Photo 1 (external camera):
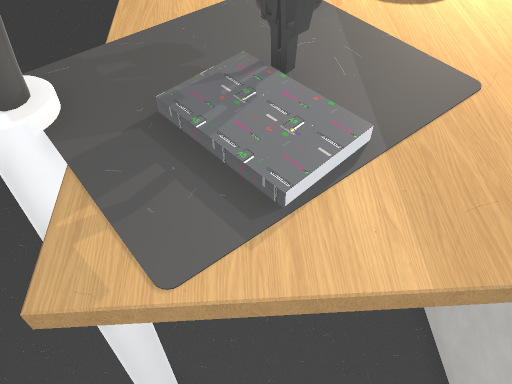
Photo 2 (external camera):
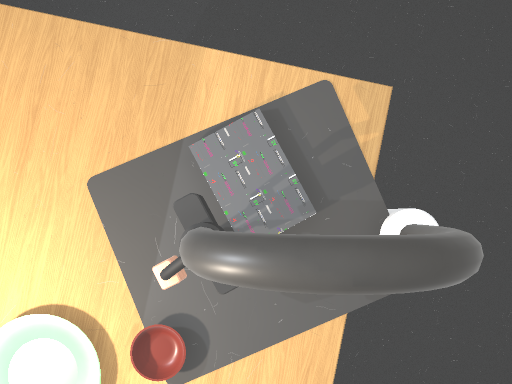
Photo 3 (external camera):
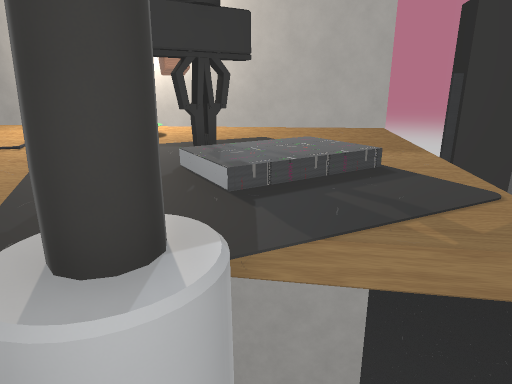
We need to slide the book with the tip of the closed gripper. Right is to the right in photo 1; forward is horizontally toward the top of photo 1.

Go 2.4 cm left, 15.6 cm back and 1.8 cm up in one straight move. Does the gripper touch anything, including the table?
Yes
